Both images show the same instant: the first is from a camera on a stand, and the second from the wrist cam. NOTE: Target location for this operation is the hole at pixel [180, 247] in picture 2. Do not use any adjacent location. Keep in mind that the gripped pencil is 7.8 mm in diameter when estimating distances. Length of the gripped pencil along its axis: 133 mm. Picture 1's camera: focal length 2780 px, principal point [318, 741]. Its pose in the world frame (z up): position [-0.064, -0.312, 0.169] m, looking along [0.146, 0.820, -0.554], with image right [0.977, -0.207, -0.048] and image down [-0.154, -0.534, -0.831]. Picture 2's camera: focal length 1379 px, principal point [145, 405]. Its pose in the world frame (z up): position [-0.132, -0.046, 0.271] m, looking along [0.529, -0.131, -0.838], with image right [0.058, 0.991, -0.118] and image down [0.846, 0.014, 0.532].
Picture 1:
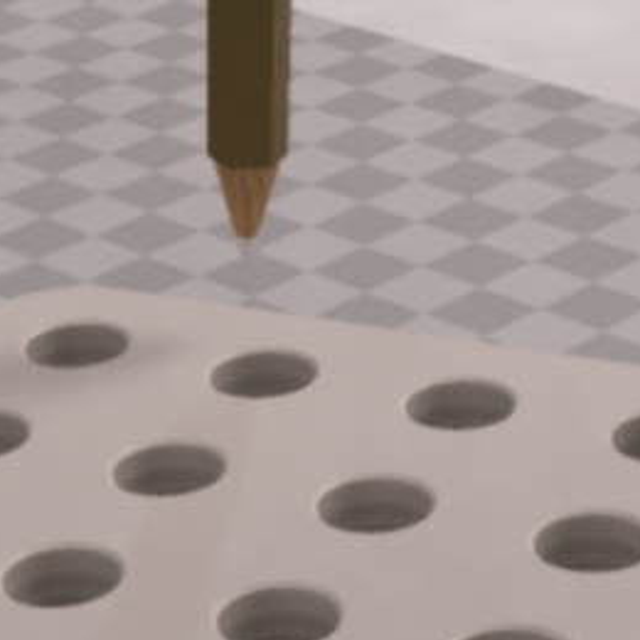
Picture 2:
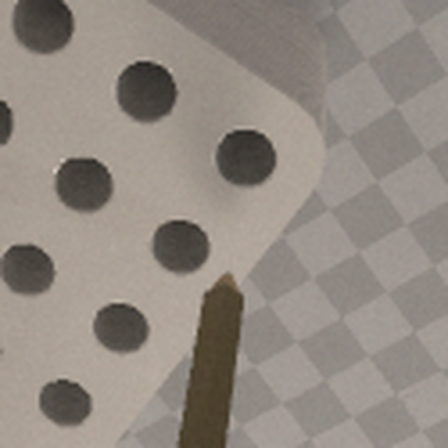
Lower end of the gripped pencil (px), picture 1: [245, 259]
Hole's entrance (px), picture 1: [262, 372]
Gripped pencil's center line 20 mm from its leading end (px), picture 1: [248, 60]
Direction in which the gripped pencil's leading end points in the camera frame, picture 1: [-0.03, 0.83, 0.55]
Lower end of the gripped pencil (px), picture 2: [228, 270]
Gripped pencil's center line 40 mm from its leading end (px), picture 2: [207, 409]
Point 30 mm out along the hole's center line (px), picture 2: [162, 330]
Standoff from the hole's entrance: 7.8 mm
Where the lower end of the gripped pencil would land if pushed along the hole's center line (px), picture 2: [231, 250]
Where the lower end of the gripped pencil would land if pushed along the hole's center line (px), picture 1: [250, 332]
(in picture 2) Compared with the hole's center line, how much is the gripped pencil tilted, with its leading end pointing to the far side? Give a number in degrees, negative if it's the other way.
-4
